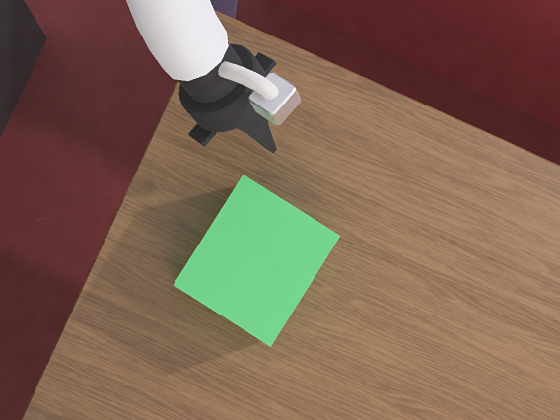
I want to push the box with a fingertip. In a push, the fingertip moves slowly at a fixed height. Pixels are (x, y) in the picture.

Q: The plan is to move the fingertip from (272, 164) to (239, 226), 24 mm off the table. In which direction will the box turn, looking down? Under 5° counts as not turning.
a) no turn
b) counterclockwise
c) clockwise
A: b
